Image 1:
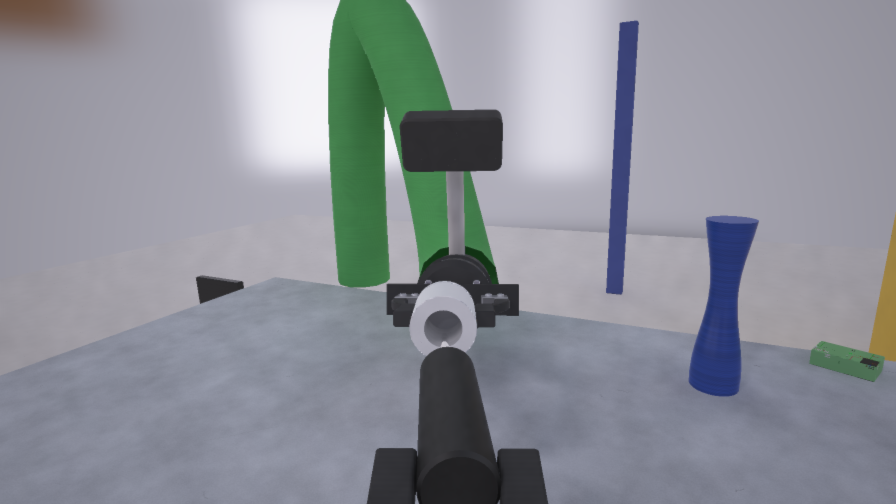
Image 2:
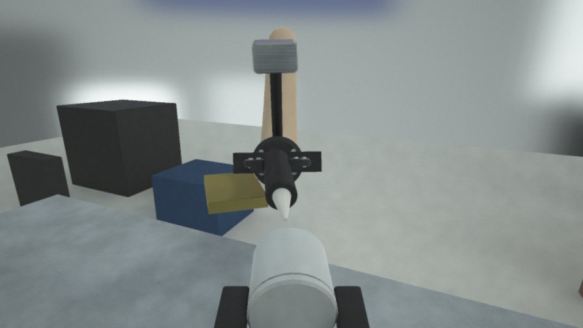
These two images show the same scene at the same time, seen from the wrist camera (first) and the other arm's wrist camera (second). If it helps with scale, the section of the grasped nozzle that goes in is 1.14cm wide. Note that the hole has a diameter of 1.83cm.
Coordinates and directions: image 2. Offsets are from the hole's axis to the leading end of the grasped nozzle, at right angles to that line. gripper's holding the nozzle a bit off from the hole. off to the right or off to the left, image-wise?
to the left
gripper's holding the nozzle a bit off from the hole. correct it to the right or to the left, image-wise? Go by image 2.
to the right
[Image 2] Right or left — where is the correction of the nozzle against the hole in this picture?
Right
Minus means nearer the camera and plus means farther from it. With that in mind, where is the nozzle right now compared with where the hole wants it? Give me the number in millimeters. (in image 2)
-3 mm
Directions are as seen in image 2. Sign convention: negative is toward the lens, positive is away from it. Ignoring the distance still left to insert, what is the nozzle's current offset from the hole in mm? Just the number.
-3
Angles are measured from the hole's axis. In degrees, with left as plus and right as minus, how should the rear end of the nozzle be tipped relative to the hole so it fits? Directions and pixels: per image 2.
-4°
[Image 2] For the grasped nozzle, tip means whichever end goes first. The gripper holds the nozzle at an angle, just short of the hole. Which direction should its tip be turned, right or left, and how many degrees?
Left, 4 degrees
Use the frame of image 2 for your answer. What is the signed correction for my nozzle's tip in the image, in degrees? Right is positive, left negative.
-4°
